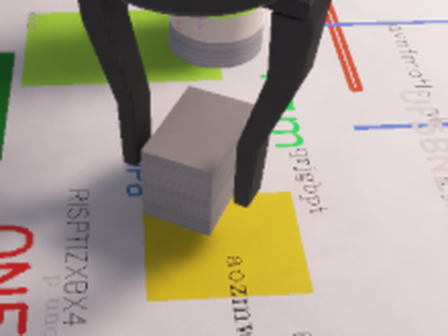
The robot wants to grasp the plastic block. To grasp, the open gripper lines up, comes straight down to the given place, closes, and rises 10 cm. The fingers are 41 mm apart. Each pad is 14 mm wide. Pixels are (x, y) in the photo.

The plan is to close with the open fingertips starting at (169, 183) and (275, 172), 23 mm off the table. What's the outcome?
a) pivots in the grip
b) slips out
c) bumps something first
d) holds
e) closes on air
c
